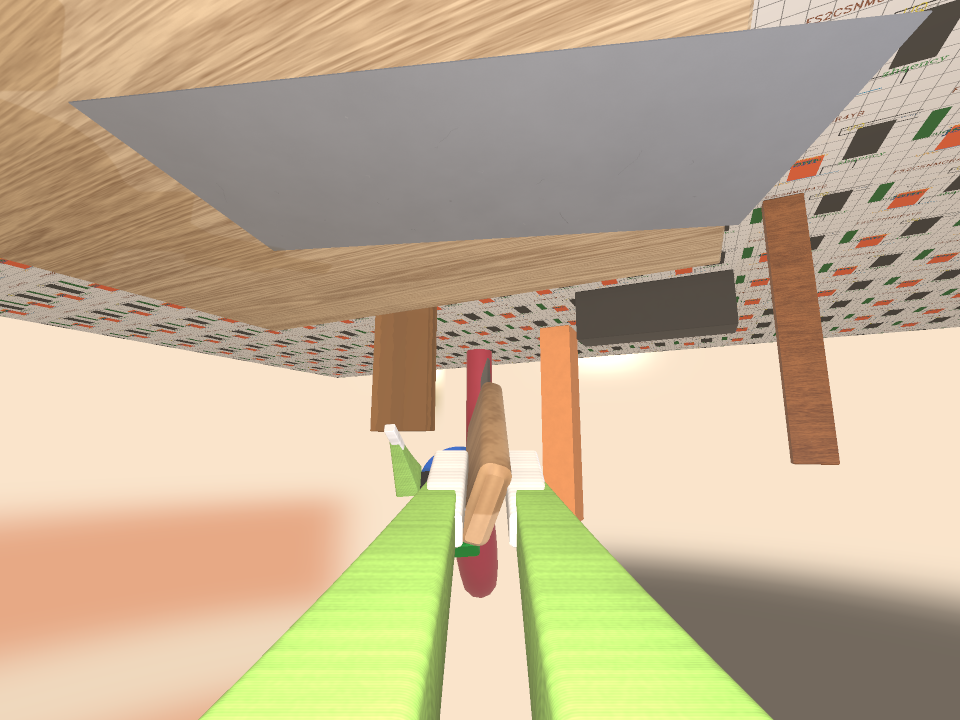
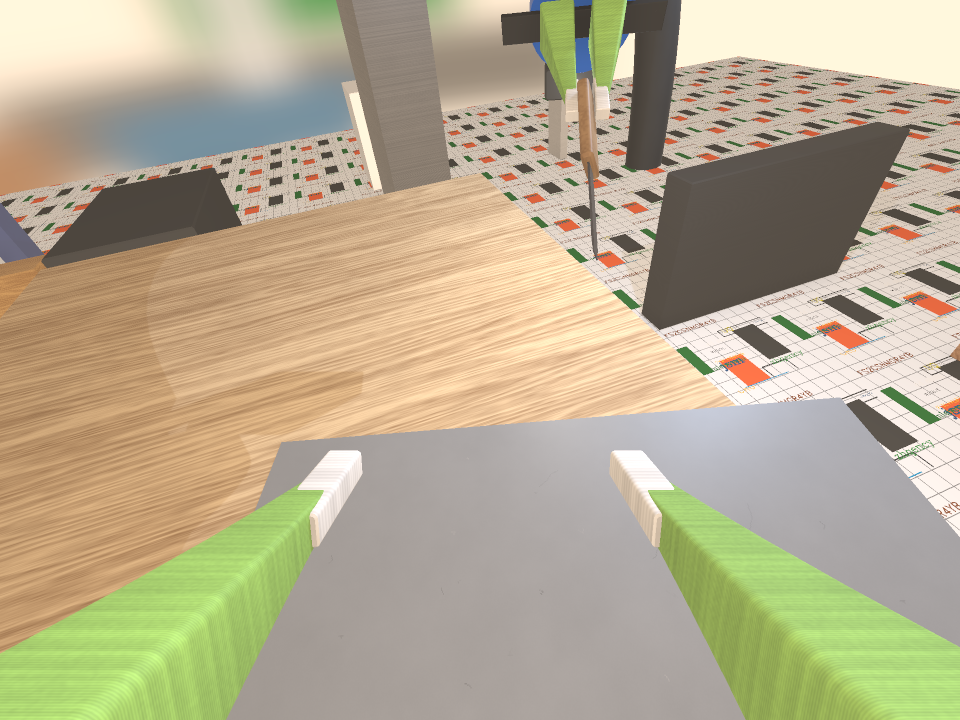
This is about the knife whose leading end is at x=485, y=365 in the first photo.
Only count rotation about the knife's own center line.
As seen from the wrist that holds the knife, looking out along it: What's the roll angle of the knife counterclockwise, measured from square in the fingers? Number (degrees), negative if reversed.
-18.0

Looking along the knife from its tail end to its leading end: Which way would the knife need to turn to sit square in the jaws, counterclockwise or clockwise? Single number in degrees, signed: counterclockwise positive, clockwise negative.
18.0

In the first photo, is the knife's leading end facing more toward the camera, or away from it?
Away

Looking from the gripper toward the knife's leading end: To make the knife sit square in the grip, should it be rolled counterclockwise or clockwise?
Counterclockwise

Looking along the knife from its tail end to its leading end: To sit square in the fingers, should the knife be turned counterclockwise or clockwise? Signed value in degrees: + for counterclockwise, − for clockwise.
18.0
